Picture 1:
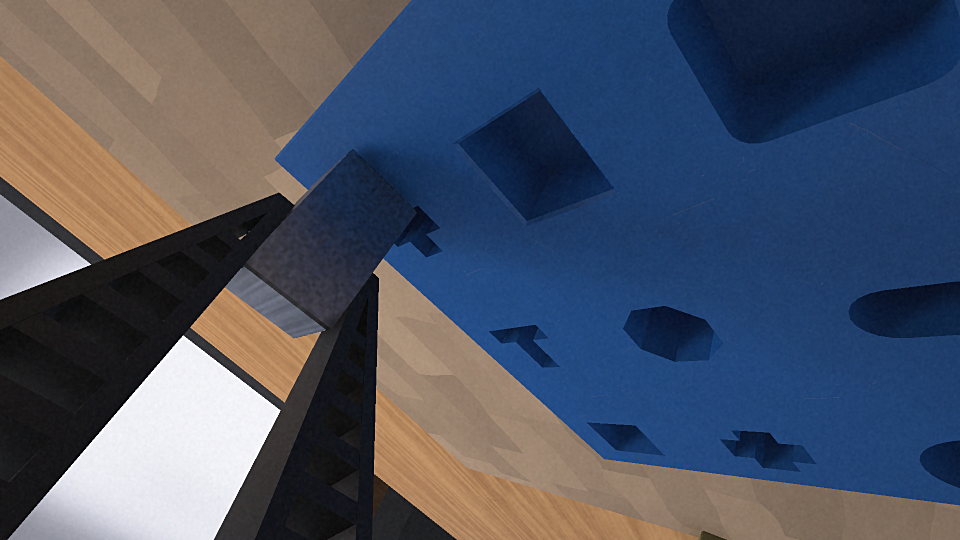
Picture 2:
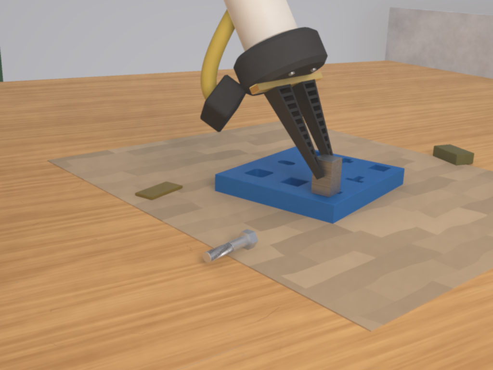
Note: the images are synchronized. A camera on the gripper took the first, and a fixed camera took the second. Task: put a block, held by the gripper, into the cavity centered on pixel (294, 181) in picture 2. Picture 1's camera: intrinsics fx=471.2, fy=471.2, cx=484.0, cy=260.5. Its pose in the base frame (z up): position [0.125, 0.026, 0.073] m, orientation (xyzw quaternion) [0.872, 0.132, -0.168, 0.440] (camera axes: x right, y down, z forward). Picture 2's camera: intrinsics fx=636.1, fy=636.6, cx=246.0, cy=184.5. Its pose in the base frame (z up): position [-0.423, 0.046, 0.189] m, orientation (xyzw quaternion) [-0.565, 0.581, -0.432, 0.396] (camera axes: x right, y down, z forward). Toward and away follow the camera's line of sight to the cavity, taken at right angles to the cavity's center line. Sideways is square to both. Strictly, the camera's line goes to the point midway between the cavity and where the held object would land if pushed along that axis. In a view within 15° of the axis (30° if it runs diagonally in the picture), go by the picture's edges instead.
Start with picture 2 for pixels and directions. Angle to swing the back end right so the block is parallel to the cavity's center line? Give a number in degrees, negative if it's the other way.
0
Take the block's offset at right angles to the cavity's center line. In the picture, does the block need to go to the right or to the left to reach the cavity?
It needs to go to the left.
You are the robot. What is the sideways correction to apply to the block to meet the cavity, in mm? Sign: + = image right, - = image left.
-27.3 mm
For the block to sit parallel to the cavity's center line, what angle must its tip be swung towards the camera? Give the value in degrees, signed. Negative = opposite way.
0
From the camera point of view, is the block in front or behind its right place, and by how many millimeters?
In front, 29.4 mm
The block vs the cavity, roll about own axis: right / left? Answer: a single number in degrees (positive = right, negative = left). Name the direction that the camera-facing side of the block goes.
1
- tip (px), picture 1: (367, 194)
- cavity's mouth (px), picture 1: (531, 167)
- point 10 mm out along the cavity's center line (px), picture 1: (507, 208)
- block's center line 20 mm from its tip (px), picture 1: (309, 262)
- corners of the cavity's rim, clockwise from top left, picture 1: (456, 145), (538, 93), (613, 191), (525, 223)
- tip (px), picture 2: (325, 192)
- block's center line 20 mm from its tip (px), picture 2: (327, 170)
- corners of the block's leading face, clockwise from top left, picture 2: (311, 193), (321, 188), (338, 192), (329, 197)
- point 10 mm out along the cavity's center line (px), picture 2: (294, 170)
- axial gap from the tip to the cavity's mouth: 1.1 mm
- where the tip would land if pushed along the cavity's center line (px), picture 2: (325, 194)
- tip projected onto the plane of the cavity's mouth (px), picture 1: (369, 190)
